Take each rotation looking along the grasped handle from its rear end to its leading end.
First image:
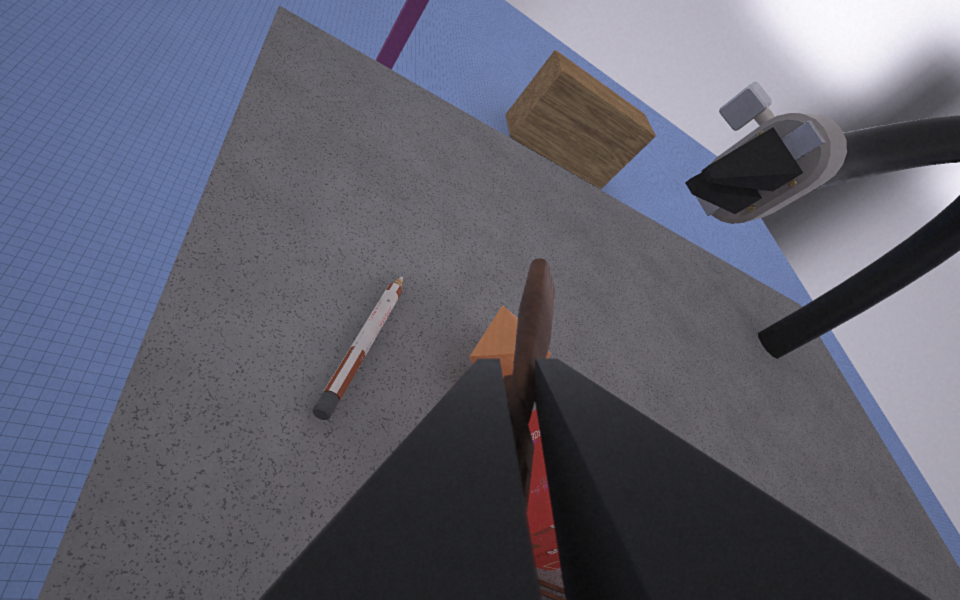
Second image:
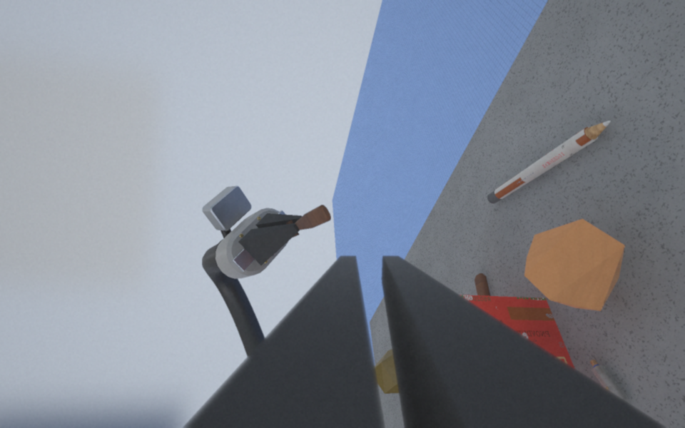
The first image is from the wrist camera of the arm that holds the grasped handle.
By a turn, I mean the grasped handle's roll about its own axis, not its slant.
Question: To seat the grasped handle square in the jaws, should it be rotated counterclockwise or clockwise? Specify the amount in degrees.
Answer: Clockwise, 16°

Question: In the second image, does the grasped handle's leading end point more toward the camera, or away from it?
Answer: Toward

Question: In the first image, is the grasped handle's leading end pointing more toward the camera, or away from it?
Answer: Away
